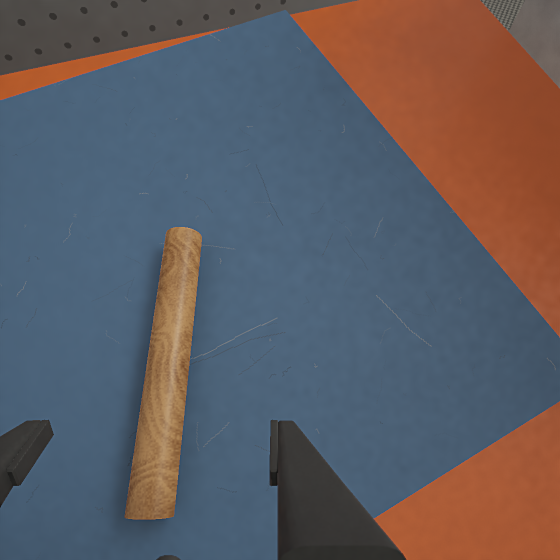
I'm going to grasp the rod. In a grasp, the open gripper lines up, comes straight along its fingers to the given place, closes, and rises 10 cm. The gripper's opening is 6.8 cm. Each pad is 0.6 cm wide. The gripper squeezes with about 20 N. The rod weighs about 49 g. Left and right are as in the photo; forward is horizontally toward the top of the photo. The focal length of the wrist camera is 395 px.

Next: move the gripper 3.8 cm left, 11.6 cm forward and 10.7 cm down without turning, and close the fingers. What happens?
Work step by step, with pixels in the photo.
Open fingertips: [118, 257] and [218, 257]
Their height above the table: 1.4 cm
Way in: clear.
The fingers overlap it by 2.0 cm from their tips.
Width at the pads: 2.4 cm
Once gripped, the pads press on it head-on.
Weight: about 49 g
Center of mass: [169, 355]
The pads can hold that.
Answer: It's held firmly, and lifts cleanly.

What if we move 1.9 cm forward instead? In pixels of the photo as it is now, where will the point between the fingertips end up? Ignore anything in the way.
[168, 367]

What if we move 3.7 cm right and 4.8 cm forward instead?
[279, 284]

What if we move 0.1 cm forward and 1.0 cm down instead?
[169, 426]

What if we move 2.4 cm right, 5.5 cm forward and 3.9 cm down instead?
[250, 307]
